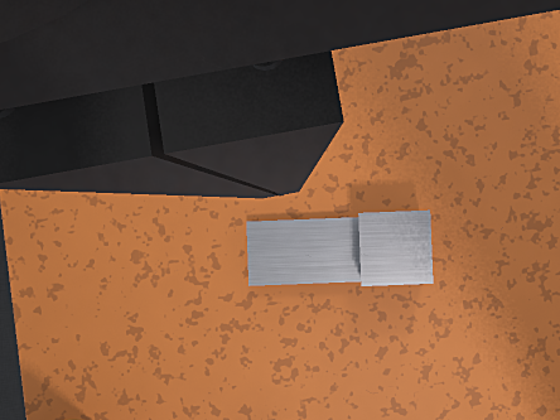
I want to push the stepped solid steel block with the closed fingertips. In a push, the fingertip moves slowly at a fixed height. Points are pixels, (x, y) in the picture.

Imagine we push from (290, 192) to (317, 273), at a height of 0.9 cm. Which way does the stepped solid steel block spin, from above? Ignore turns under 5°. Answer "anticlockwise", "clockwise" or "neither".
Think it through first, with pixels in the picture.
In the picture, it goes mostly down.
The center of mass is at (365, 249).
The push's line passes left of the center of mass.
Pushing down, left of the center of mass, turns it counterclockwise.
Answer: anticlockwise
